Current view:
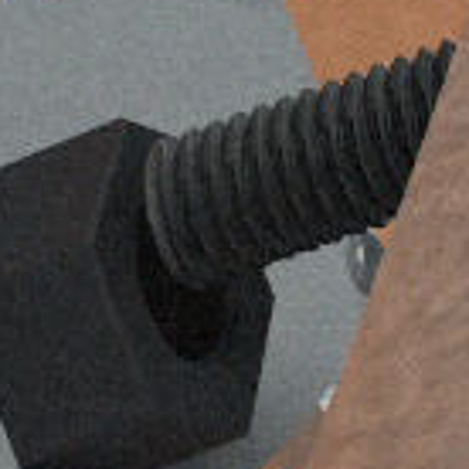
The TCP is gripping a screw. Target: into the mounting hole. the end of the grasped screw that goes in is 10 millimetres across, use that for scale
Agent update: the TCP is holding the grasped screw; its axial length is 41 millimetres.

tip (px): (176, 215)
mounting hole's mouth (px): (189, 273)
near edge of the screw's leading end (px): (147, 226)
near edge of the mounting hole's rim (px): (148, 291)
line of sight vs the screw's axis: 68°
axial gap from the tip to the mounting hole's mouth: 0.2 cm
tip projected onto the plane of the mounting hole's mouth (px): (151, 225)
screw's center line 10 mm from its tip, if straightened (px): (311, 161)
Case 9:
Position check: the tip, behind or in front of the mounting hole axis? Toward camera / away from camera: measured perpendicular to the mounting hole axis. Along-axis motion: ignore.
in front
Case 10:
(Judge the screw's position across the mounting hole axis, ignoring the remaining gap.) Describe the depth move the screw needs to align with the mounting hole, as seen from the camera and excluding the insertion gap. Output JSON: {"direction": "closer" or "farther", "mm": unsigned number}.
{"direction": "farther", "mm": 3}
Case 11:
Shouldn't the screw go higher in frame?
No
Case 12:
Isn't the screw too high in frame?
Yes
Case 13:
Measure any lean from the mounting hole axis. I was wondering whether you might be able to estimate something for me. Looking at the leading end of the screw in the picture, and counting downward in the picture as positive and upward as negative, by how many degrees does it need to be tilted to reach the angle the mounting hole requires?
+3°
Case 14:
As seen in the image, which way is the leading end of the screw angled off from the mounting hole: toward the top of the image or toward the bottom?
top
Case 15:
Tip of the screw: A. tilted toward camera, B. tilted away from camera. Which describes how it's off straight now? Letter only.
A
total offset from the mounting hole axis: 0.5 cm
